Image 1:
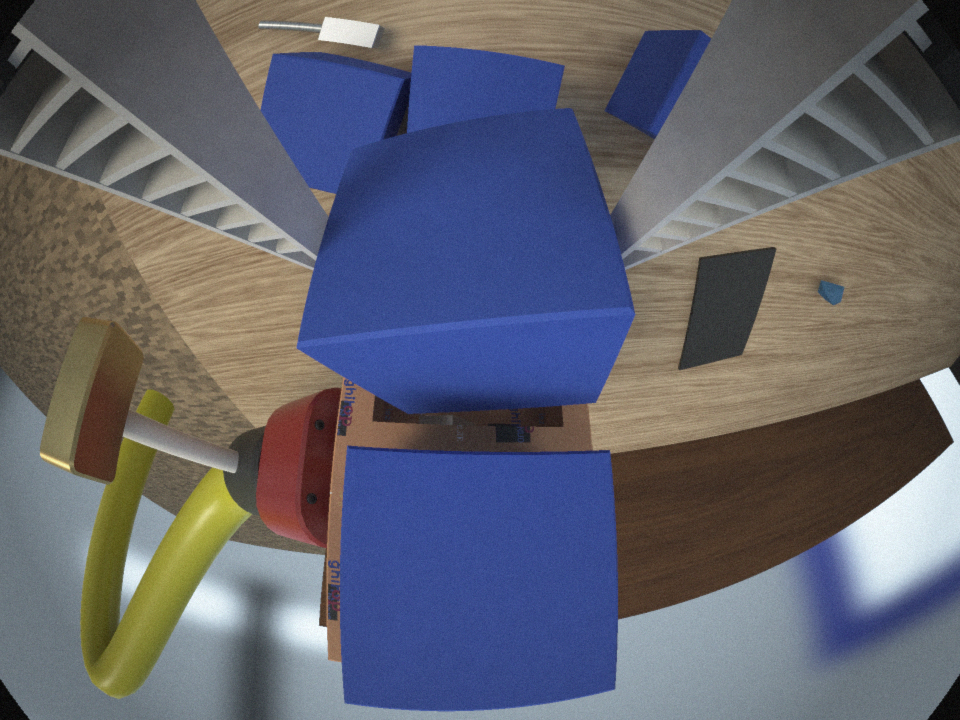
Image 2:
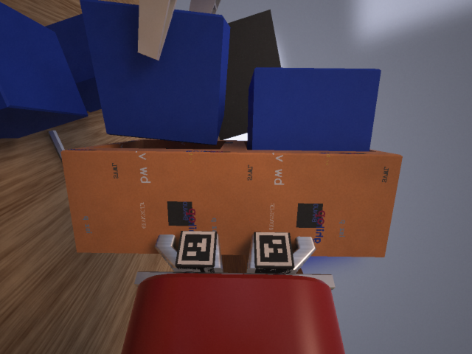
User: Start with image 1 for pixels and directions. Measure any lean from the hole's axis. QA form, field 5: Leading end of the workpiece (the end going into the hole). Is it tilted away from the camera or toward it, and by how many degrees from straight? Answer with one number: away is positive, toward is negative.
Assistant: 8.9°
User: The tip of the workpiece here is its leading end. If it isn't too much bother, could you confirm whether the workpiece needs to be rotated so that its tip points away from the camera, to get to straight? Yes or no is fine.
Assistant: No
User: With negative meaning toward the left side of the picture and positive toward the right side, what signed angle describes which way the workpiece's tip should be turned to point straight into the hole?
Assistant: -16.1°
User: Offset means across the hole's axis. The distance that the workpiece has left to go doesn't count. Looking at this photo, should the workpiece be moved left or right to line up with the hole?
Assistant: It should be moved left.
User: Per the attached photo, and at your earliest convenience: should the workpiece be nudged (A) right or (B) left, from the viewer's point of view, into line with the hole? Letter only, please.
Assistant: B
